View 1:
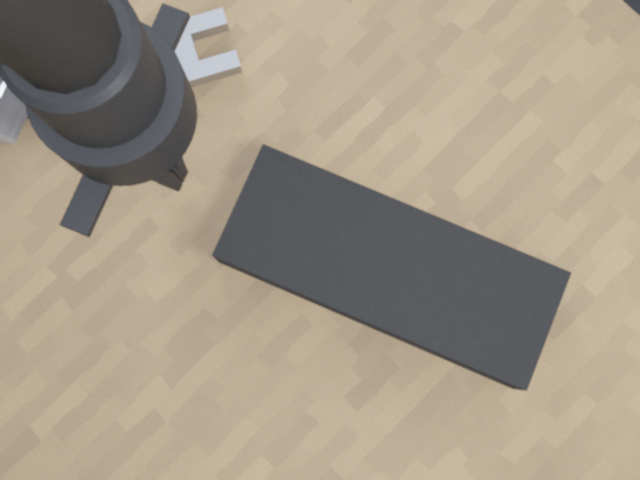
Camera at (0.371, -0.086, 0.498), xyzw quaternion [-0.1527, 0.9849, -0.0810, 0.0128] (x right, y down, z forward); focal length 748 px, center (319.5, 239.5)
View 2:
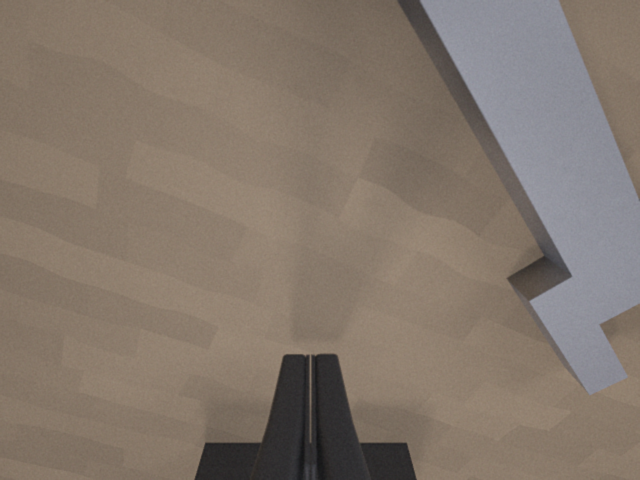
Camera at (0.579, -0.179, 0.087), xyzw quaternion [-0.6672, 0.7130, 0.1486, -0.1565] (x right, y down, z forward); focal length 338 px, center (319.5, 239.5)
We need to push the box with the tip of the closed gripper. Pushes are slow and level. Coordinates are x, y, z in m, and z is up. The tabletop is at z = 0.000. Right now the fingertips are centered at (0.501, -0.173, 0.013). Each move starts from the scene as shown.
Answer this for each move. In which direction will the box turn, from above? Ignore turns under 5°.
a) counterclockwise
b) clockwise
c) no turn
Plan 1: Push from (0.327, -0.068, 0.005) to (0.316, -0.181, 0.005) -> a
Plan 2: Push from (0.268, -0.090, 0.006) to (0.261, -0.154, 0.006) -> a
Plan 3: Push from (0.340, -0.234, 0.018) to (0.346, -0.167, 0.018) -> c
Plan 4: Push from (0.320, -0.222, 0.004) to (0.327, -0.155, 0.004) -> b
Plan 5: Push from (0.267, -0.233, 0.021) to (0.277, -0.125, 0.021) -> b
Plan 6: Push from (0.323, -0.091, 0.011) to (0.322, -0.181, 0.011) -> a
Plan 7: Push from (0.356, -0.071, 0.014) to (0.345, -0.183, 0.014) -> c
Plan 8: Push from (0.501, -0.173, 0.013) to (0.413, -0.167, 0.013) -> c
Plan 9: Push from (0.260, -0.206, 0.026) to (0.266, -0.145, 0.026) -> b
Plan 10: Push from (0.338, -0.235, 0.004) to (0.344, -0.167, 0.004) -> c
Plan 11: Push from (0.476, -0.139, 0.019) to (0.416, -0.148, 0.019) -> c
